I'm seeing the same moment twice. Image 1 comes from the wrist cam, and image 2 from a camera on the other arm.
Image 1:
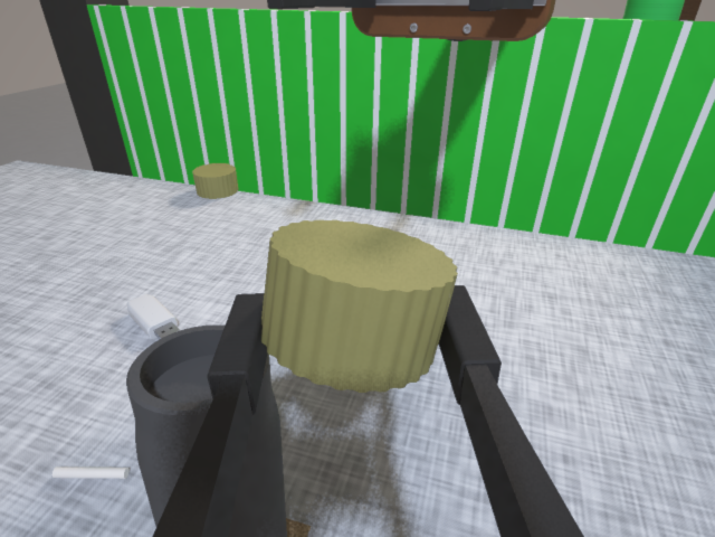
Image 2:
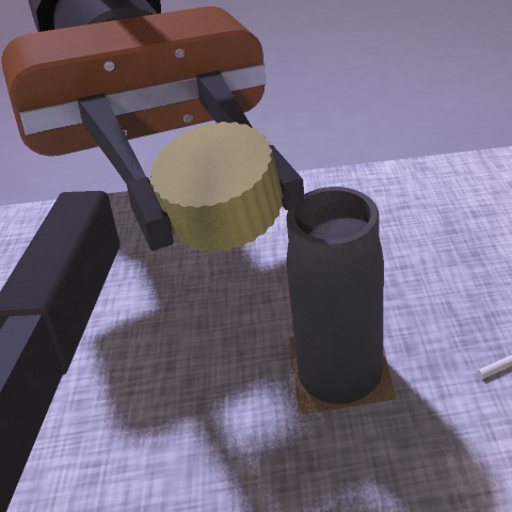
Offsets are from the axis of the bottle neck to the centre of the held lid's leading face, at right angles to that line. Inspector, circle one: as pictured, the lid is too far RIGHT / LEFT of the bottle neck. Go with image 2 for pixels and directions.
Left
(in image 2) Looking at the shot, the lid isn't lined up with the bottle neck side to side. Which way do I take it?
Right
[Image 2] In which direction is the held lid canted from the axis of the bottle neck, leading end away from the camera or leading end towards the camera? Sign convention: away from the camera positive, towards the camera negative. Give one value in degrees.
8
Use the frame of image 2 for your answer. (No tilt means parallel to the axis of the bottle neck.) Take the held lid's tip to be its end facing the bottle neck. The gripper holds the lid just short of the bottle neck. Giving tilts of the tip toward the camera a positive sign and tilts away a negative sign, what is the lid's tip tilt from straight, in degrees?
-8°
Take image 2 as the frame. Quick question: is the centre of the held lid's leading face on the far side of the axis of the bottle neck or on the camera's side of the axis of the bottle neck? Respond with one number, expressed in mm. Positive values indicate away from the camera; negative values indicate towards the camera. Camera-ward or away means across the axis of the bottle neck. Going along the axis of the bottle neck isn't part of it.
-6.4
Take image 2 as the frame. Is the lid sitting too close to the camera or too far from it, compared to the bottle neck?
Too close
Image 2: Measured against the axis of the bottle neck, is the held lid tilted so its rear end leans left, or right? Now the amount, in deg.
left, 6°
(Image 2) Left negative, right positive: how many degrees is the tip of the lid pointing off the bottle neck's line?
6°
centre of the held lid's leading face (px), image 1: (348, 336)
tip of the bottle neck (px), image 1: (200, 362)
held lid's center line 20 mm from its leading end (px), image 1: (362, 264)
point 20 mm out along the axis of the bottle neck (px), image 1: (190, 301)
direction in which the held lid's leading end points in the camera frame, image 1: [-0.17, 0.91, 0.37]
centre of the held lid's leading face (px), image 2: (226, 206)
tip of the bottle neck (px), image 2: (332, 213)
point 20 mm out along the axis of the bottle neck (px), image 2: (330, 174)
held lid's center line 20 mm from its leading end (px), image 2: (213, 169)
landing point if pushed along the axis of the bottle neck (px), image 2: (231, 236)
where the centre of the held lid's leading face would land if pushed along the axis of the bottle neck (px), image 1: (346, 382)
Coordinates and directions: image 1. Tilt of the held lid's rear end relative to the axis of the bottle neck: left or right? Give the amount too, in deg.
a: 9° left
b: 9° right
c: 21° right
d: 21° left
b
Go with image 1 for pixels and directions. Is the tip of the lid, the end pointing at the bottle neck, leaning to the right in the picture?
No
